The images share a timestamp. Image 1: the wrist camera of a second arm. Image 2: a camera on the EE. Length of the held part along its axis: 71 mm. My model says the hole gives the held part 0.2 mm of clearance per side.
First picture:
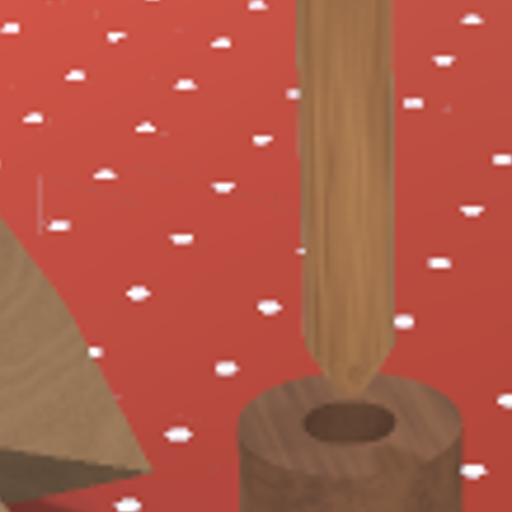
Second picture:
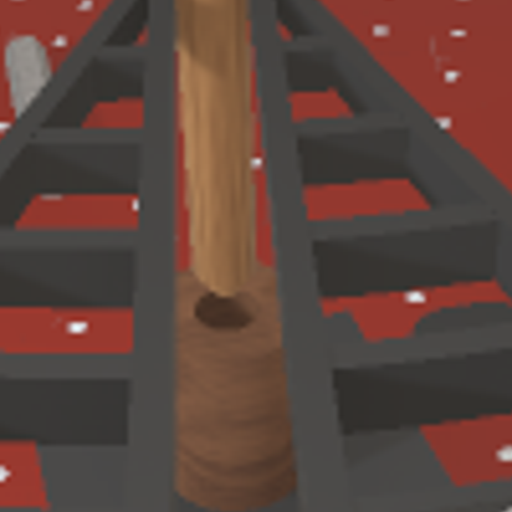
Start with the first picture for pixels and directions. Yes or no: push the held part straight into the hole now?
Yes. It's lined up and straight, so push it straight in.
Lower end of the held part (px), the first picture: (350, 390)
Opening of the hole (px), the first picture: (349, 422)
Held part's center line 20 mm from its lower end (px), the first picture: (347, 202)
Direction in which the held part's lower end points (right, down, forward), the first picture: [0.06, 0.87, 0.49]
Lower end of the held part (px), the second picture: (226, 291)
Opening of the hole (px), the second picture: (227, 309)
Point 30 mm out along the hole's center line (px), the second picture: (219, 156)
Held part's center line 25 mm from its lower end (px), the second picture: (219, 163)
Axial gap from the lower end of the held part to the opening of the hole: 0.36 cm
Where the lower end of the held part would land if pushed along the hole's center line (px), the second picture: (227, 308)
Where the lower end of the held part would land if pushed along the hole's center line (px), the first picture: (351, 422)
